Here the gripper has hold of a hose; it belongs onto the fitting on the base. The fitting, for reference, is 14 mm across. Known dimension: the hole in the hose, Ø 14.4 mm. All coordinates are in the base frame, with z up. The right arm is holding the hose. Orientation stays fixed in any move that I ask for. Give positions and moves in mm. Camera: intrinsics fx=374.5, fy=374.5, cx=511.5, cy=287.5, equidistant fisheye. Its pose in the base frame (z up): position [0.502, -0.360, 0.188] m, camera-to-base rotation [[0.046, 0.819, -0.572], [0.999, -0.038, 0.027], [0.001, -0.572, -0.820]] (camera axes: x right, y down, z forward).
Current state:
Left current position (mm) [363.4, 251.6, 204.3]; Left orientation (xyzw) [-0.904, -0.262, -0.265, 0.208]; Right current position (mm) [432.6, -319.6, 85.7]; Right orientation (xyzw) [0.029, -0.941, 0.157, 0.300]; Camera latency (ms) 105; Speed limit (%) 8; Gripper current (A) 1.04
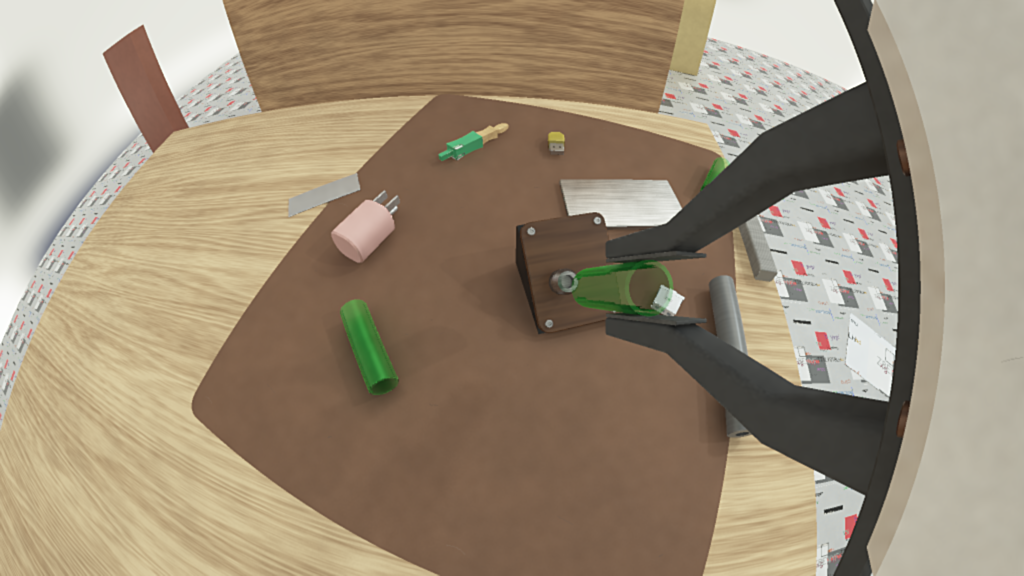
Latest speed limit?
8%
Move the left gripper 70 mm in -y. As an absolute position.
[363.4, 181.6, 204.3]
